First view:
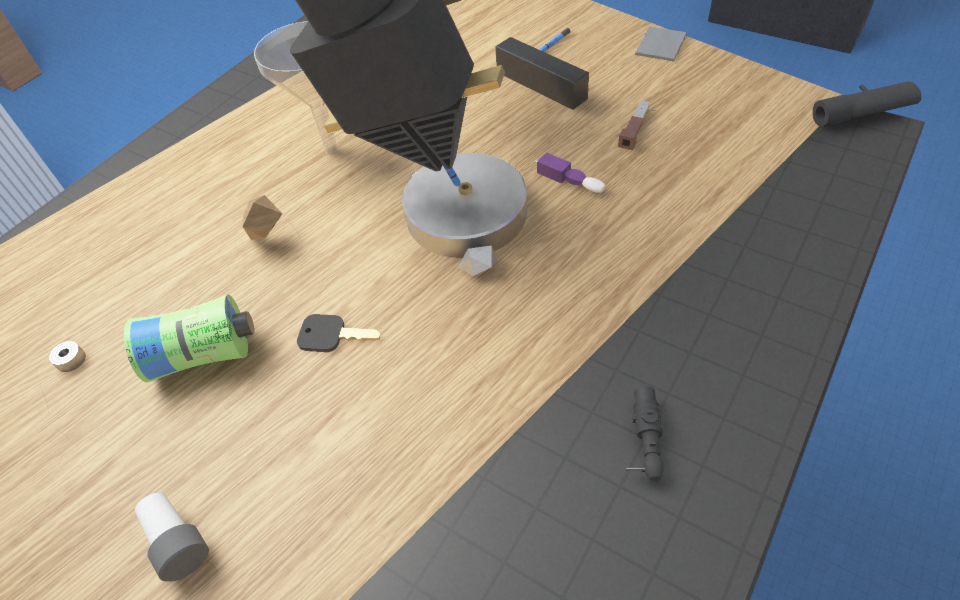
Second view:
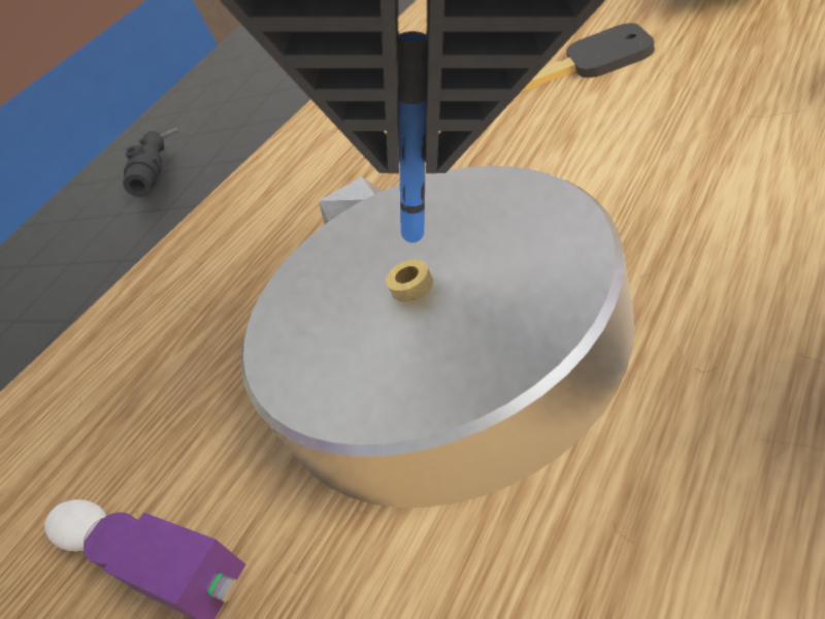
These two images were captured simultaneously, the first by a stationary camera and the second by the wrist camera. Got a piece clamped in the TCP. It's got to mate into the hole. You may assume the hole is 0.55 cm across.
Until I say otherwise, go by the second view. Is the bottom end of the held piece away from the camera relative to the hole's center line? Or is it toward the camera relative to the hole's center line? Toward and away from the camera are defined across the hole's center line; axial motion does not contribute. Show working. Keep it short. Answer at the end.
The second view: bottom at [412, 240], hole at [406, 274]
The first view: bottom at [458, 185], hole at [465, 186]
Let g be the gap along the axis, d the offset away from the second view's camera, and s the offset to the right in the second view
s ≈ 4.2 mm
In the second view it looks 6.1 mm out along the axis: 0.8 g + 0.6 d - 0.01 s = 6.1
In the first view it looks 1.6 mm out along the axis: 0.75 g - 0.67 d + 0.03 s = 1.6
Solving: g = 5.1 mm, d = 3.5 mm
So: Away

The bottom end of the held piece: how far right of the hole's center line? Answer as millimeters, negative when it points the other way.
4.2

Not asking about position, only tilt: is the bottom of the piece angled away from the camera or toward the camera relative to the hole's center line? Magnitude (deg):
Away, 6°
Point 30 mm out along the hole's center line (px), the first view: [460, 153]
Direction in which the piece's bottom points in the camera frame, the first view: [0.40, 0.63, 0.67]
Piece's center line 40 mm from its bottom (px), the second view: [412, 53]
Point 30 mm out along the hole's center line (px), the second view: [351, 158]
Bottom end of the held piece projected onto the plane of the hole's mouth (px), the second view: [420, 257]
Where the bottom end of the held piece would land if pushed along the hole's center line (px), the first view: [459, 190]
